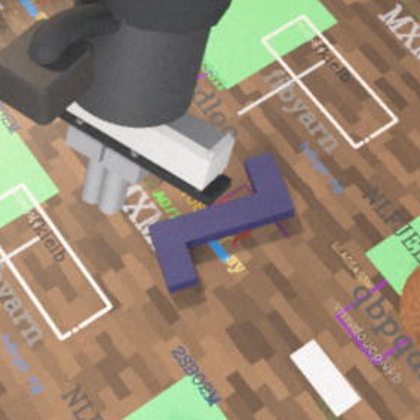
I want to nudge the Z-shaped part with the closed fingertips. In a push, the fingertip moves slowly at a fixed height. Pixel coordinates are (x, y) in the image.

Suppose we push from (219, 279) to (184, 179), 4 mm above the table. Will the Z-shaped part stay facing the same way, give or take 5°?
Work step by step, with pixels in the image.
In the image, it goes mostly up.
The center of mass is at (221, 220).
The push's line passes left of the center of mass.
Pushing up, left of the center of mass, turns it clockwise.
Answer: No.
